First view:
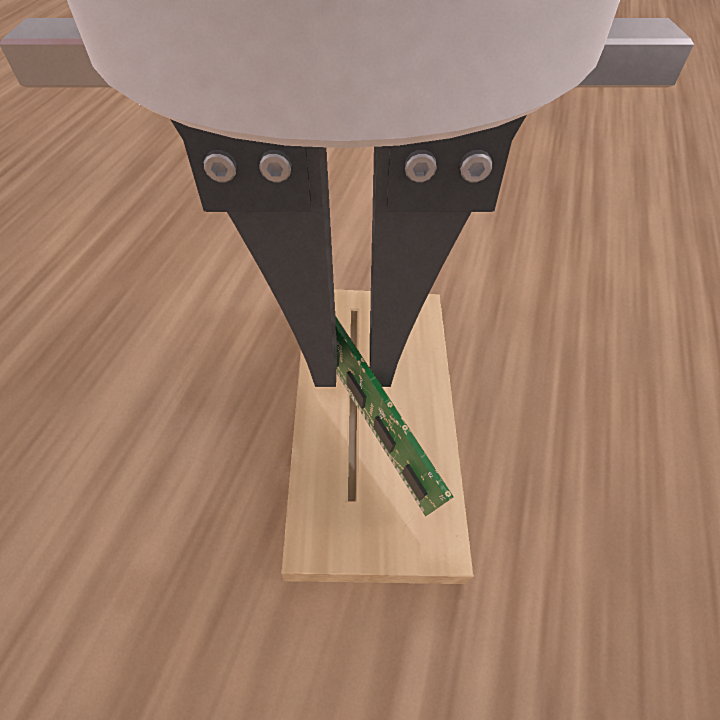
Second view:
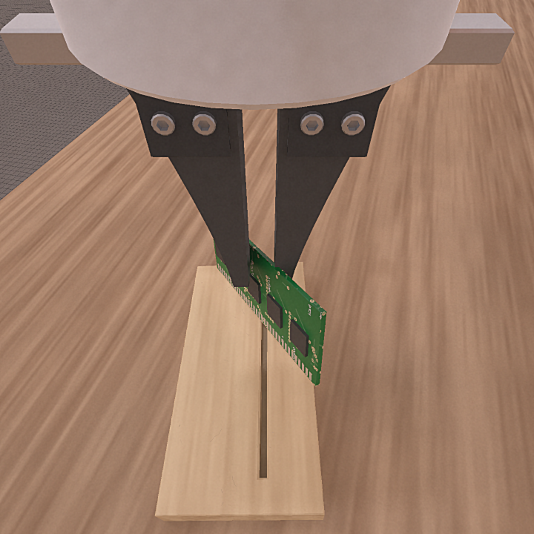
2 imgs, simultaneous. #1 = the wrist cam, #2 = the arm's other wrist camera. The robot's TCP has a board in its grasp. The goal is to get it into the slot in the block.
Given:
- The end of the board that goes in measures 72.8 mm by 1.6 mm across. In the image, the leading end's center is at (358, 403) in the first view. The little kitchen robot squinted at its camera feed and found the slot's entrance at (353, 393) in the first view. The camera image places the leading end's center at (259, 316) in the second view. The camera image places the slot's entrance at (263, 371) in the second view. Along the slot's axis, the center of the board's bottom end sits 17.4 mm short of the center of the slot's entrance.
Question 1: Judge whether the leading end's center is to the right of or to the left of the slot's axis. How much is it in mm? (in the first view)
right, 1.9 mm
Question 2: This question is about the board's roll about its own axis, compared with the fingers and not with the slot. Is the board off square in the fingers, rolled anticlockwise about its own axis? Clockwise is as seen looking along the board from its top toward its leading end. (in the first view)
yes
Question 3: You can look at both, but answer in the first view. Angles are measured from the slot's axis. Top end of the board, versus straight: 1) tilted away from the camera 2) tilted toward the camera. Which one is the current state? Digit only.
2
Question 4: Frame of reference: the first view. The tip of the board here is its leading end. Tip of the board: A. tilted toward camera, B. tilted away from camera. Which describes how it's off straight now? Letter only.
B
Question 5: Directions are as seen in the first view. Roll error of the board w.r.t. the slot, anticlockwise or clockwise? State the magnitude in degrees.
anticlockwise, 32°
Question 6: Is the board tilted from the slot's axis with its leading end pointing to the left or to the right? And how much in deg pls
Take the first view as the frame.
right, 1°
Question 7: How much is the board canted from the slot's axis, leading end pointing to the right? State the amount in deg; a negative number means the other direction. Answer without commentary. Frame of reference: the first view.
1
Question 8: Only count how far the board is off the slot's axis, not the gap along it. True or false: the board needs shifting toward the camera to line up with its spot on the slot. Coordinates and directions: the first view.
False
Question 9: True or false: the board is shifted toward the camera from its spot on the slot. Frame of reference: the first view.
True
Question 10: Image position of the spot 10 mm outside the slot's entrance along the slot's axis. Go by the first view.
(355, 377)
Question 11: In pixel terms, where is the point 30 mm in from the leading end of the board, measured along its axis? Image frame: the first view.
(361, 363)
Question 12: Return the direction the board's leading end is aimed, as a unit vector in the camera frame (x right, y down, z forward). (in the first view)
[-0.03, 0.40, 0.92]
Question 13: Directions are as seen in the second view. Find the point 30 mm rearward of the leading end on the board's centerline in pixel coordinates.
(255, 251)
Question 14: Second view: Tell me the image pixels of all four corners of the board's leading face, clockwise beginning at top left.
(218, 270), (221, 269), (316, 381), (312, 383)
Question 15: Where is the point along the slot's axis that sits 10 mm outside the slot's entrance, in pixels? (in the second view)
(261, 358)
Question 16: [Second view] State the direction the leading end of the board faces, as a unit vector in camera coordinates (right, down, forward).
[0.03, 0.80, 0.60]
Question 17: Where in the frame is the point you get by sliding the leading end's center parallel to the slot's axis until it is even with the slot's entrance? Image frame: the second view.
(262, 339)
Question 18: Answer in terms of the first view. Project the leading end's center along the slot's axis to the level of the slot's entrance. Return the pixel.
(354, 430)
